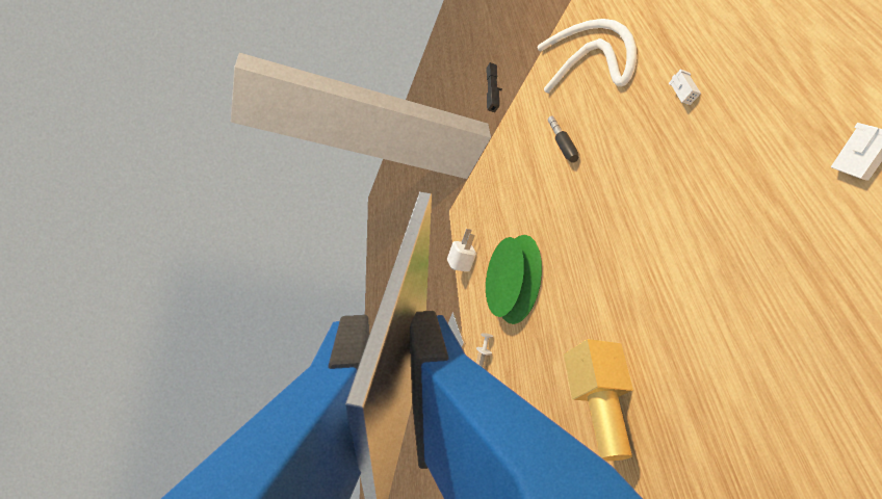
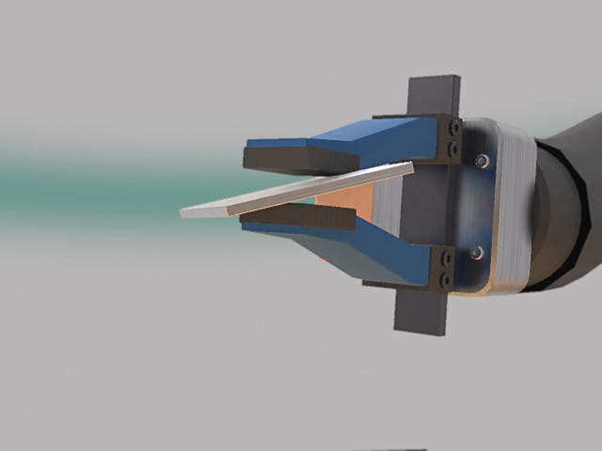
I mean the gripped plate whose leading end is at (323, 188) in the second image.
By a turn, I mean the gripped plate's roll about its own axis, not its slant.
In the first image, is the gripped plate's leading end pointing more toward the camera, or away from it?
away

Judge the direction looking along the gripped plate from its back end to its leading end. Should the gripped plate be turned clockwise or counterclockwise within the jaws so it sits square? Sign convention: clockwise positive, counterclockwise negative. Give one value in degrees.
-17
